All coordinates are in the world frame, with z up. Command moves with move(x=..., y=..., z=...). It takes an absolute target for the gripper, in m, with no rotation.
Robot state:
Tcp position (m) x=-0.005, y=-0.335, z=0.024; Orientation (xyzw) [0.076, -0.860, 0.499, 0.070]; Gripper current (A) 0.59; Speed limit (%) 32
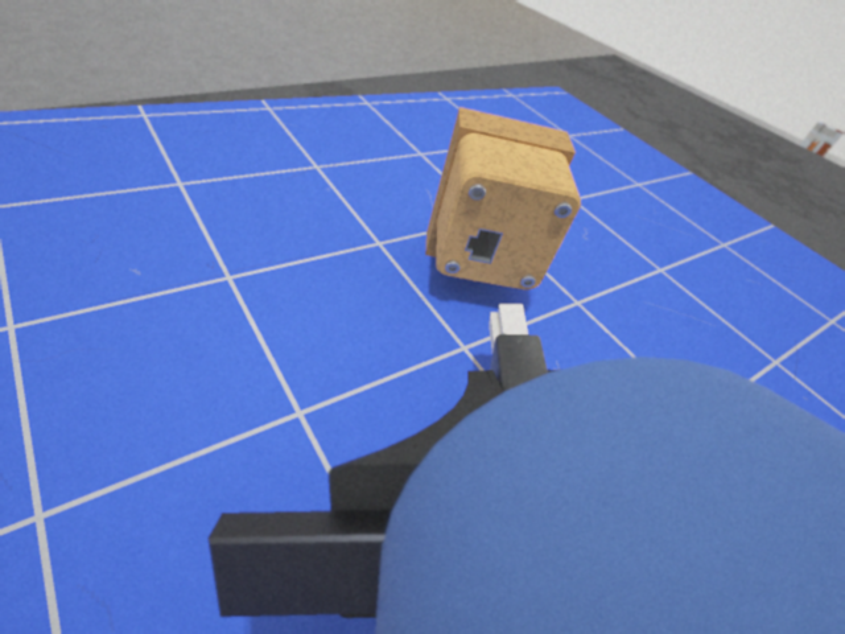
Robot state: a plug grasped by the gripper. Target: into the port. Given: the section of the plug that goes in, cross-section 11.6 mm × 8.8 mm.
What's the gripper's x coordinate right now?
-0.005 m
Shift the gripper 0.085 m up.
move(x=-0.005, y=-0.335, z=0.109)
